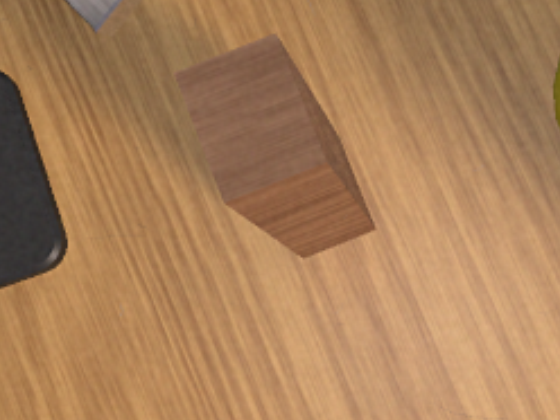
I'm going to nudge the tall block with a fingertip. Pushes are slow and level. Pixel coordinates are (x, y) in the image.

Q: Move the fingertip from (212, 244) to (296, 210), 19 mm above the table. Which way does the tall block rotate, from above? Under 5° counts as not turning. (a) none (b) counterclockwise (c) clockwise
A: b
